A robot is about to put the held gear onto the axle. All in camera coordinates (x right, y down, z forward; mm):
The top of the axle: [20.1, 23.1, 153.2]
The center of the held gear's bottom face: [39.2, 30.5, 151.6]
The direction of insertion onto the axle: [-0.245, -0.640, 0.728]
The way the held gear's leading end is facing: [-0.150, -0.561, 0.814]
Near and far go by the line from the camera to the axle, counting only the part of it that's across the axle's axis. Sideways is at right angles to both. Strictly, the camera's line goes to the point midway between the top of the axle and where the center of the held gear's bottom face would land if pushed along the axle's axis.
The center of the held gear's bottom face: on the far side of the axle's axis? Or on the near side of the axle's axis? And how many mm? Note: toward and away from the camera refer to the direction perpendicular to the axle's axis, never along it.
10.9 mm to the far side
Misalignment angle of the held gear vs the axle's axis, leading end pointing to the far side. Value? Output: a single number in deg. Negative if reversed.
8
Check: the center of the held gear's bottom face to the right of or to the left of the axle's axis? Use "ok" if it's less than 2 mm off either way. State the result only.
right
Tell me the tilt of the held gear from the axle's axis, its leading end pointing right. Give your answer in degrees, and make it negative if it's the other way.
2
